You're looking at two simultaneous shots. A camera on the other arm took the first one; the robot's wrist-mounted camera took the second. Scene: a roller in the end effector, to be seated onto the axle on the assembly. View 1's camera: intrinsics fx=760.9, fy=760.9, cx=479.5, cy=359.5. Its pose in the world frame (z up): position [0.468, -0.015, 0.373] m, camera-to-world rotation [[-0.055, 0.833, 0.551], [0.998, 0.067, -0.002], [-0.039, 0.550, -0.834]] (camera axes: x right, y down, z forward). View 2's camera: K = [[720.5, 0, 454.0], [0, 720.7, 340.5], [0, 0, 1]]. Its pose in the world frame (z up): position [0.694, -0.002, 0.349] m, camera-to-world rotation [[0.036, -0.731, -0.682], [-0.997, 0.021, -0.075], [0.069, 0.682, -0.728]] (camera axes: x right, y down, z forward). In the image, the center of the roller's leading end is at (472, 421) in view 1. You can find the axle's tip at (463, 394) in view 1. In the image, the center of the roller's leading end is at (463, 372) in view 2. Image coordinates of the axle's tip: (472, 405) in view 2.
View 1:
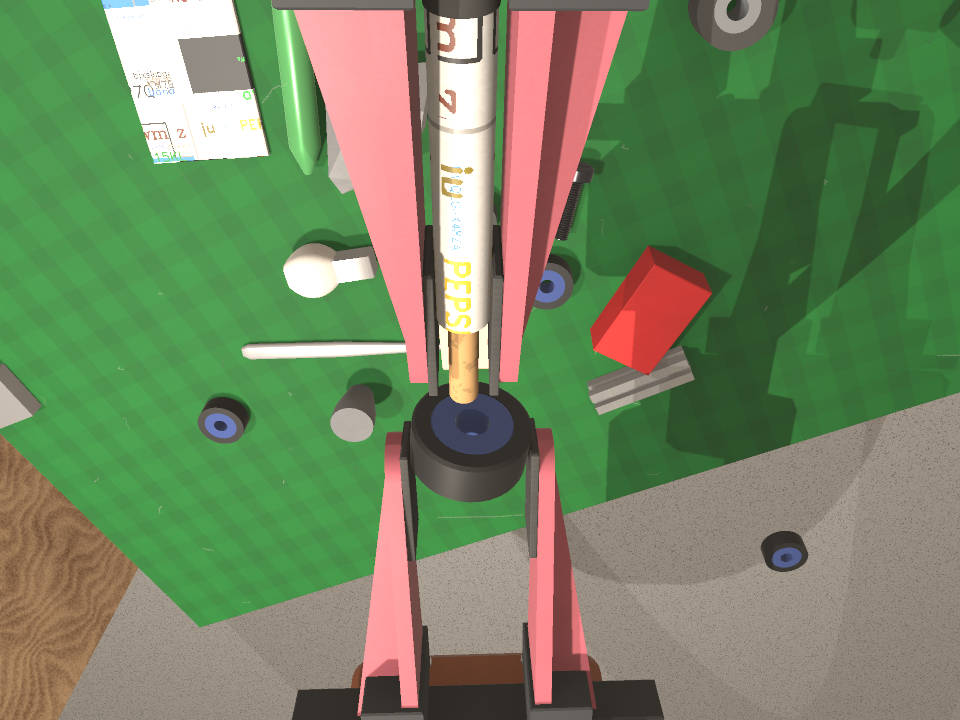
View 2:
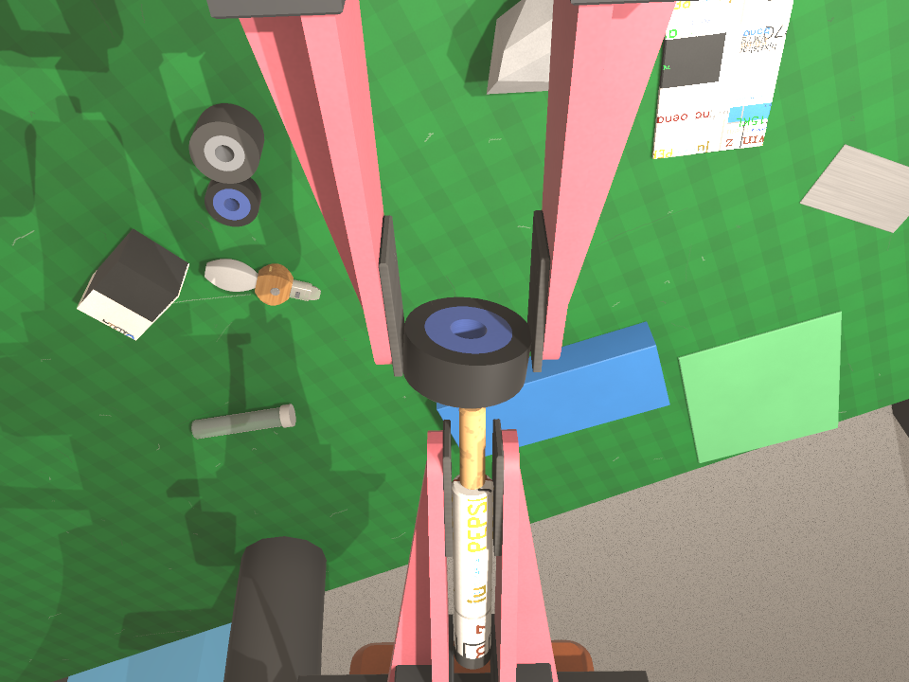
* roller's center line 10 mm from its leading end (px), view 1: (468, 449)
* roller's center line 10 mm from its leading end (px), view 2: (467, 335)
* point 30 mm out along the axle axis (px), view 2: (472, 290)
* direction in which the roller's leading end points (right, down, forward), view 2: [-0.09, 0.84, 0.54]
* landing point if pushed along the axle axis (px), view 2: (464, 406)
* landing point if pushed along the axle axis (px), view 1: (472, 395)
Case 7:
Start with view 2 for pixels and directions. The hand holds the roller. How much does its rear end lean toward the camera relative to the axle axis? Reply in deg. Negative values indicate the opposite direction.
3
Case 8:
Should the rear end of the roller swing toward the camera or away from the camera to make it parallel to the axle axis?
away
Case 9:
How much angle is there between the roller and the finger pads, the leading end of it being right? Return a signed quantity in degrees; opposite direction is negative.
-7
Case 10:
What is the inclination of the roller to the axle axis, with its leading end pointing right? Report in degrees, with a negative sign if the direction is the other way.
-6
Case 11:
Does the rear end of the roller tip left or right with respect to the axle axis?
right
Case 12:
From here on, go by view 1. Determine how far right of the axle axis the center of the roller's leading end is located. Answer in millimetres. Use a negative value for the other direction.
2.0
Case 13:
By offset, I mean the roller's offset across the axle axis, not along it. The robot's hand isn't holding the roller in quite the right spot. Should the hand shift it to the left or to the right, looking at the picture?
It should shift it to the left.
